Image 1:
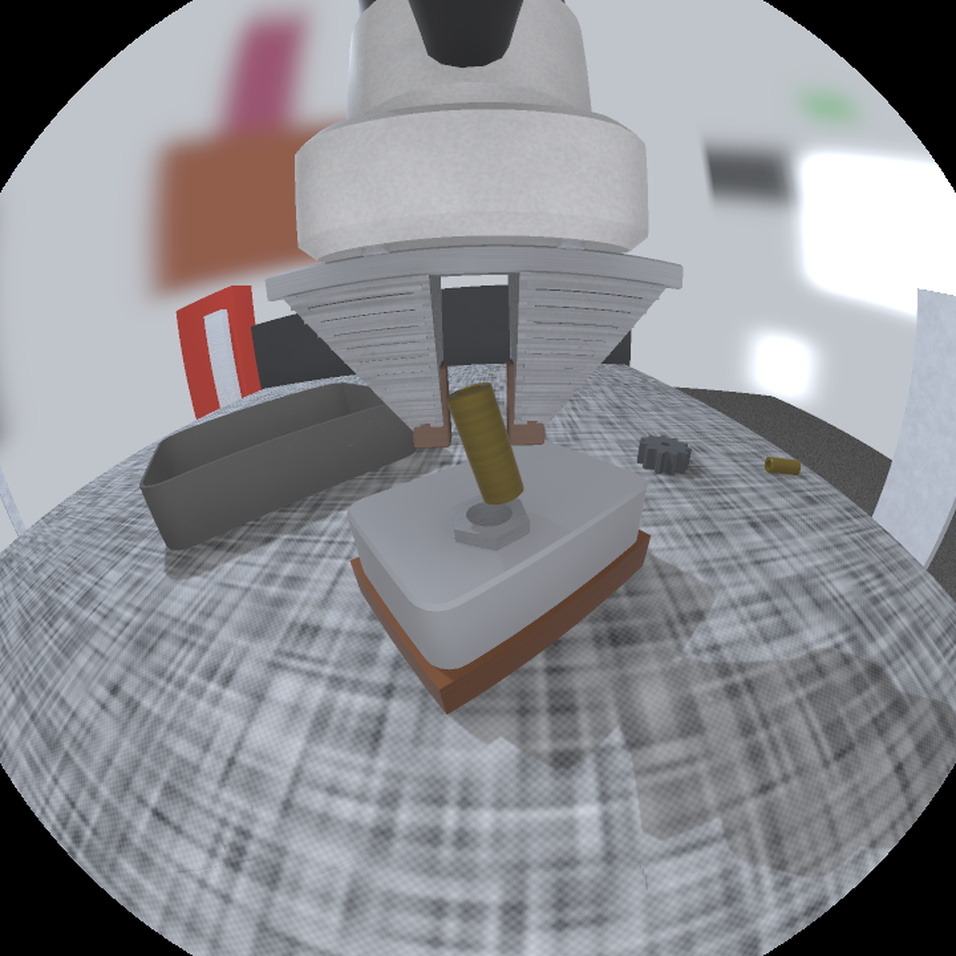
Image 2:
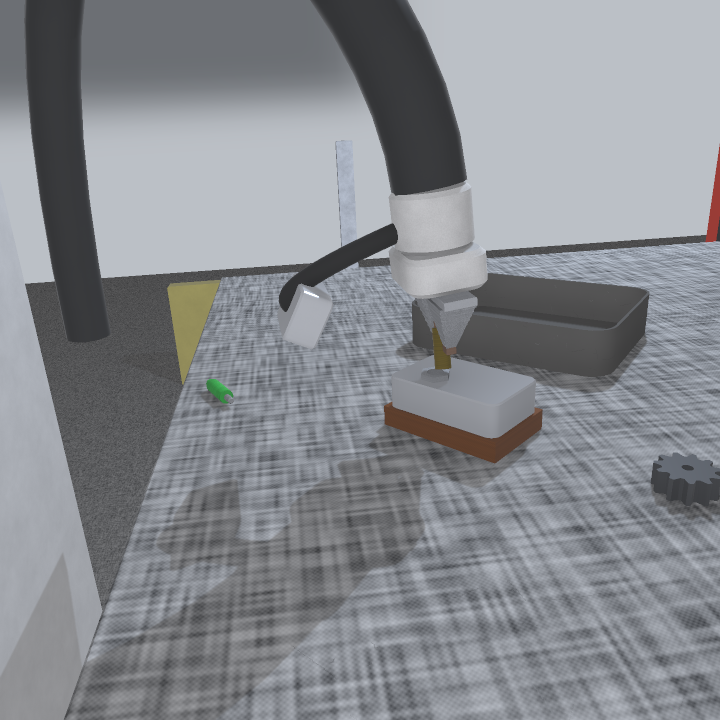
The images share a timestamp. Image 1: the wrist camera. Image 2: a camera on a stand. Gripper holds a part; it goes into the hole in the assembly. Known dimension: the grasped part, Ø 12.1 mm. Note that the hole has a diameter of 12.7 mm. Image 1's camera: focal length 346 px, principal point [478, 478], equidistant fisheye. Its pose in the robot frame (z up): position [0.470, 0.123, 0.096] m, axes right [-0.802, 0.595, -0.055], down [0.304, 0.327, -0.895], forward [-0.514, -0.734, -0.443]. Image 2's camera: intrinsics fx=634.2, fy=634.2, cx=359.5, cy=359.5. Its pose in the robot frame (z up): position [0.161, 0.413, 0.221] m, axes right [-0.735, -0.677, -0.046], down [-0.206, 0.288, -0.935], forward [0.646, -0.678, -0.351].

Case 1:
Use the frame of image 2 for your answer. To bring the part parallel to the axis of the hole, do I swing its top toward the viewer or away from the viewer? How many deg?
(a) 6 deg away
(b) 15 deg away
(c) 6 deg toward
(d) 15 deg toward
d

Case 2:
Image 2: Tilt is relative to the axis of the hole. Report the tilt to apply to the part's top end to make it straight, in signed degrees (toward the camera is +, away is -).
+15°

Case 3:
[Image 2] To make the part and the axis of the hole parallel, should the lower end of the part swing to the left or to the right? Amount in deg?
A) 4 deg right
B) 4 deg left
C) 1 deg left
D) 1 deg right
B

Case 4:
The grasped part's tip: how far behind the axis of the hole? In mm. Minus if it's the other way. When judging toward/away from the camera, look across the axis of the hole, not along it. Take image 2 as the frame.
-3

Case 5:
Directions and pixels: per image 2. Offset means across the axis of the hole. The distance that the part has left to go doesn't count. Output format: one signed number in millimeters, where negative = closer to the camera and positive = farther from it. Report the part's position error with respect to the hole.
-3
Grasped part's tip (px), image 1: [503, 492]
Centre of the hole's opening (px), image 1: [489, 513]
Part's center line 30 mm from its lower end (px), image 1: [468, 391]
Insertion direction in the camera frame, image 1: [0.06, 0.90, 0.44]
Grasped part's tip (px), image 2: [443, 368]
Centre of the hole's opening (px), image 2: [435, 371]
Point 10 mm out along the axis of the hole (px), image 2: [435, 359]
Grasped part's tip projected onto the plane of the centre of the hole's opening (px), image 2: [443, 373]
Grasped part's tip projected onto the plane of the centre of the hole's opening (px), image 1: [503, 503]
